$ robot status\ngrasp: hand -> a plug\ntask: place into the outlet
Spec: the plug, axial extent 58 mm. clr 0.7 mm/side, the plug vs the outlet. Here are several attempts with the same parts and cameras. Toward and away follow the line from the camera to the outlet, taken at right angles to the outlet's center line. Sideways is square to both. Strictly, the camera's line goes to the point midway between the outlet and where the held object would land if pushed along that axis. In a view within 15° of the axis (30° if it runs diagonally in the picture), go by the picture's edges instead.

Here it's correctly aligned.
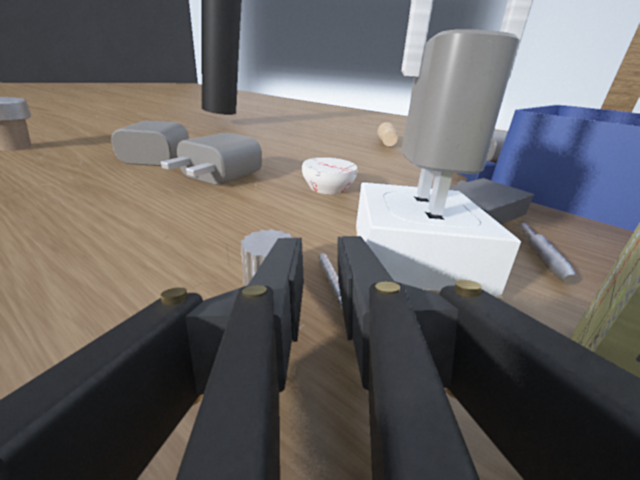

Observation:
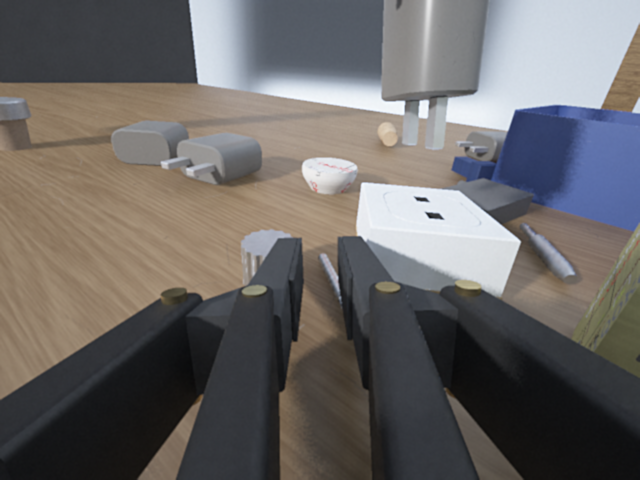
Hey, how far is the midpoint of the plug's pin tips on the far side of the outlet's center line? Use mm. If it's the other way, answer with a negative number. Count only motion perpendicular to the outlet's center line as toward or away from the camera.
1
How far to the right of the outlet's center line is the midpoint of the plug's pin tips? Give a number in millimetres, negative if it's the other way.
-7
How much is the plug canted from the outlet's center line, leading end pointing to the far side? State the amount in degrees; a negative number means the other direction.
-1
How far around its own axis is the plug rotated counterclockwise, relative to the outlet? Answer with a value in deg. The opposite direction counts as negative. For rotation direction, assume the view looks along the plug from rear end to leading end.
12
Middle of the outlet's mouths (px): (427, 206)

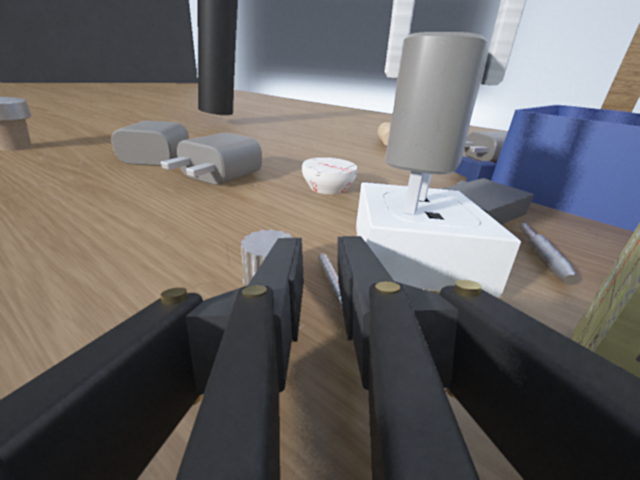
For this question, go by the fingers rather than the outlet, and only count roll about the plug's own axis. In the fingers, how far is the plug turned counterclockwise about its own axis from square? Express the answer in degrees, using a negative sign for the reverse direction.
-23
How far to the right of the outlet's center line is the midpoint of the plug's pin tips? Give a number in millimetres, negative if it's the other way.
-5
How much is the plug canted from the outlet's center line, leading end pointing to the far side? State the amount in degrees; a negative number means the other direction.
0
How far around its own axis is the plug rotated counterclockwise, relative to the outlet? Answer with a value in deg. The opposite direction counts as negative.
-23
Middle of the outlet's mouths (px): (427, 206)

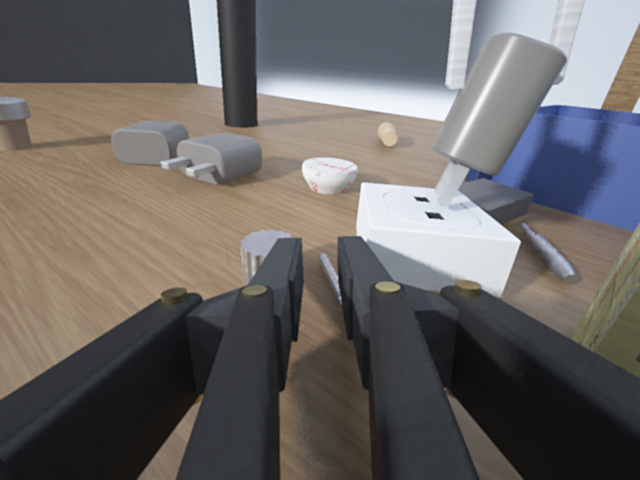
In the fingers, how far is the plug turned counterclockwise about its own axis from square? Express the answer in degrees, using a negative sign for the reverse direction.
-12
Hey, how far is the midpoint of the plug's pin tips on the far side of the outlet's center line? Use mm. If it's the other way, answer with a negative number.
8
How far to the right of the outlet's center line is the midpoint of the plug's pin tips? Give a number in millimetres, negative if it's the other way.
4
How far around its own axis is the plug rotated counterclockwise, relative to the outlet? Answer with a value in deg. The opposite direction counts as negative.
-12
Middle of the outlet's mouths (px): (427, 206)

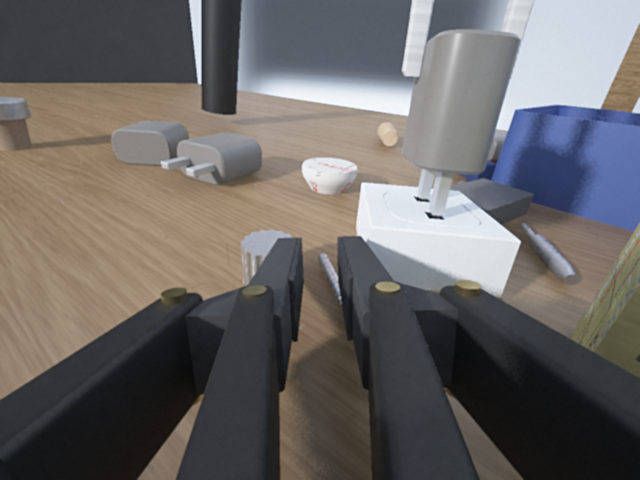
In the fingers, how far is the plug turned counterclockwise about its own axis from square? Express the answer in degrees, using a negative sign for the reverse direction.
0
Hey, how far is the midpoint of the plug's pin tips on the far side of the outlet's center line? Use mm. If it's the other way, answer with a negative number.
-1
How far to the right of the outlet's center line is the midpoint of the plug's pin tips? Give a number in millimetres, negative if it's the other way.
0
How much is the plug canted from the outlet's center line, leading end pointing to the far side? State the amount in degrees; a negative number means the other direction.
0
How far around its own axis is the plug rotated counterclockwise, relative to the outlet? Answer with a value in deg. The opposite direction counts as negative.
0
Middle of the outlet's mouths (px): (427, 206)

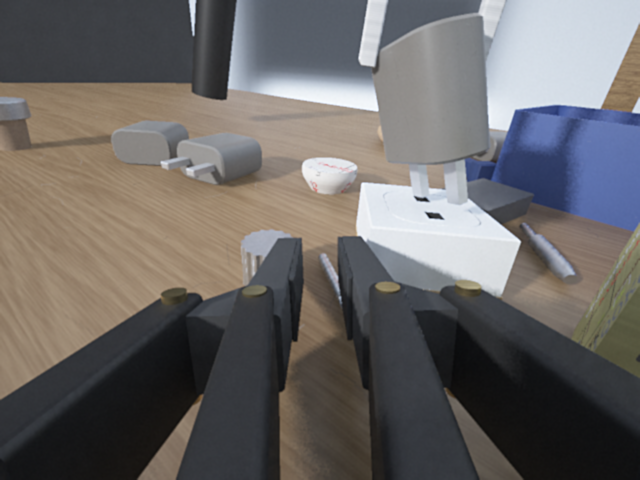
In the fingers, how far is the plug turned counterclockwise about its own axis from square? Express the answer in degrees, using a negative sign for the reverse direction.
24
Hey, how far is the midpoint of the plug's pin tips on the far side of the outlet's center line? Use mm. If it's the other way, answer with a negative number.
-1
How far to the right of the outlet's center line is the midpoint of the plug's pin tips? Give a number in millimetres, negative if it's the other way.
3
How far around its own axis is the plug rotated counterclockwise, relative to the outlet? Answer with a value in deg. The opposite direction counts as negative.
24
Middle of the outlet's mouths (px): (427, 206)

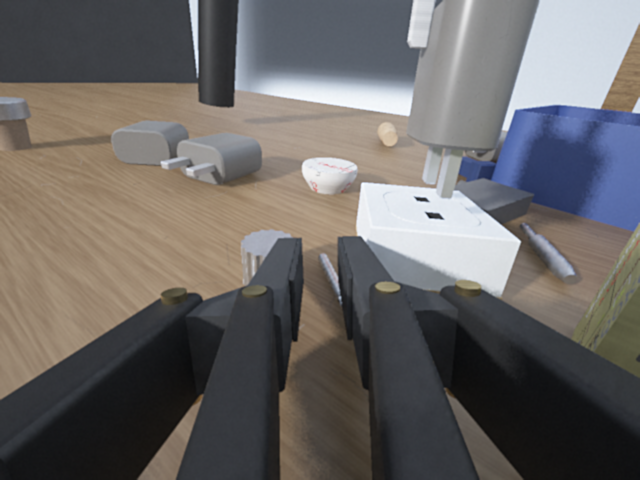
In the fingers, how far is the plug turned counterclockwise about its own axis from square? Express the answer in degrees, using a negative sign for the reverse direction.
0
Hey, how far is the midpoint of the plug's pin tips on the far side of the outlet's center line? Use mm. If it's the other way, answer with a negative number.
-6
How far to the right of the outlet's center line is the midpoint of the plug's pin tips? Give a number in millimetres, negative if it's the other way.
1
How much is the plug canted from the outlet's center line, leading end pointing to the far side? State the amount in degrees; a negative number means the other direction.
0
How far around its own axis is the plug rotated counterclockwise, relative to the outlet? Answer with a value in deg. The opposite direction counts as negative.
0
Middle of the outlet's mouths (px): (427, 206)

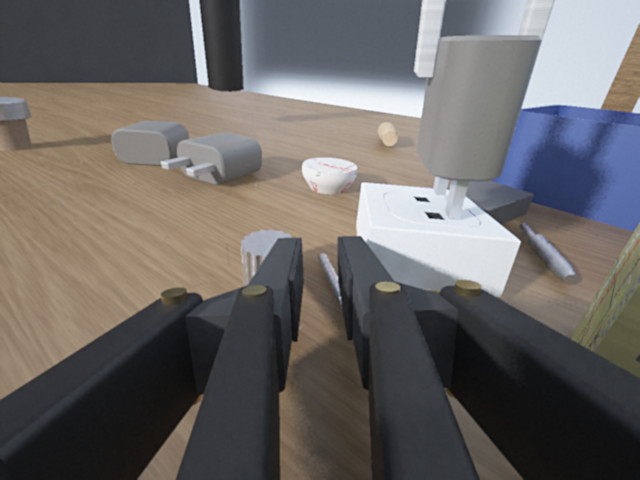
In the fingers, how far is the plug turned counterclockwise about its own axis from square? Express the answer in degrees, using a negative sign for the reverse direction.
0
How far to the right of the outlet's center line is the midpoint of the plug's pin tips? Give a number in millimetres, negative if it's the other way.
6
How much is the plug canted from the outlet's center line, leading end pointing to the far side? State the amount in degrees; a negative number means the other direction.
9
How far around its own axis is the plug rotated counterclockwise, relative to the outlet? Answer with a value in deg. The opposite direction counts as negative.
-1
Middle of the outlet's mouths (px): (427, 206)
